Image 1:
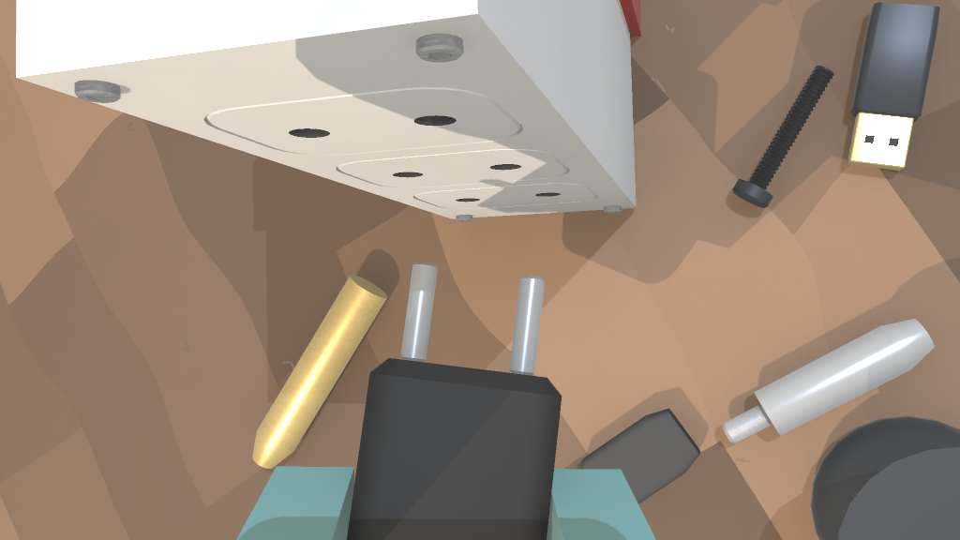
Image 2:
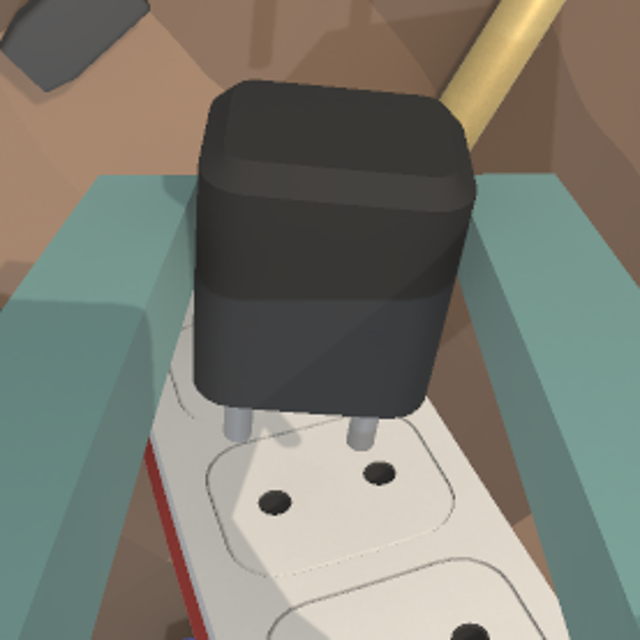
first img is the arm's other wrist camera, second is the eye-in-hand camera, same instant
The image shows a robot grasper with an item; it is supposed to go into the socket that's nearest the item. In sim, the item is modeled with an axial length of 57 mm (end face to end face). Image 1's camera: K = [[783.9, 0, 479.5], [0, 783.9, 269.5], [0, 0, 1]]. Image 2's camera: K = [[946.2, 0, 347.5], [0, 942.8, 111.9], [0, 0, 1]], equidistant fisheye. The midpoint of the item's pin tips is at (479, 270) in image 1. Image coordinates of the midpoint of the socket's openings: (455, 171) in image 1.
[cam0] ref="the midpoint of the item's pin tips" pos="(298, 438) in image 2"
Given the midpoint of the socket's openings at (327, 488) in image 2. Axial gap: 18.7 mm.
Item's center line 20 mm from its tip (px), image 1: (465, 384)
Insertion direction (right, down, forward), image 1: [-0.03, -1.00, 0.05]
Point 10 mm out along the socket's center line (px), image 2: (325, 449)
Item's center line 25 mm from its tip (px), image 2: (314, 325)
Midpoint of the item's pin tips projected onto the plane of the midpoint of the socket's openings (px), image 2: (306, 513)
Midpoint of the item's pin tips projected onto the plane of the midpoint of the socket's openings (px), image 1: (476, 165)
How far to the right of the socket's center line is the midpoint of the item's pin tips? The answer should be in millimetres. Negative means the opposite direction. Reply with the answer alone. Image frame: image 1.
+3.8
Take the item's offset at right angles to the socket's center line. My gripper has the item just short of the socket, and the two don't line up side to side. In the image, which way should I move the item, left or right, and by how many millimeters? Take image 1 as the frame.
Left, 3.8 mm
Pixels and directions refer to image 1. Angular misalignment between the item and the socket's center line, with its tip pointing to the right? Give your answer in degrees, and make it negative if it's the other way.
+8
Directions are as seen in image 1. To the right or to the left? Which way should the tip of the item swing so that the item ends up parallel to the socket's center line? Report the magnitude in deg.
Left, 8 deg
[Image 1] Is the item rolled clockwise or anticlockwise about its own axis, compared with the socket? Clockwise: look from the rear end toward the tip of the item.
Clockwise
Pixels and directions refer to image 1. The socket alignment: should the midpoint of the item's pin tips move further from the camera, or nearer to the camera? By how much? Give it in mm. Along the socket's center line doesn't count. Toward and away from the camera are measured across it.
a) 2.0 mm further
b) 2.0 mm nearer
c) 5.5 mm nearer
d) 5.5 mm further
d
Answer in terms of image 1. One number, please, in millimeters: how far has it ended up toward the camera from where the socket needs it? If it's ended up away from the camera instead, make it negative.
+5.5 mm
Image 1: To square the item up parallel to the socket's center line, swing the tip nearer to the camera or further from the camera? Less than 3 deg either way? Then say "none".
Nearer
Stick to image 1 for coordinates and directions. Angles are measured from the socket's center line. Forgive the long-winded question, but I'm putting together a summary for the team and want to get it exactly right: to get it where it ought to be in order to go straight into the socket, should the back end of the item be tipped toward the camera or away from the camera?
Away
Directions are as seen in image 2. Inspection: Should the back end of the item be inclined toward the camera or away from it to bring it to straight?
The back end should be inclined 5° away from the camera.
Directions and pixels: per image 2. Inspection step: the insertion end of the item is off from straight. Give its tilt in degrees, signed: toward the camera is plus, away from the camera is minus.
-5°
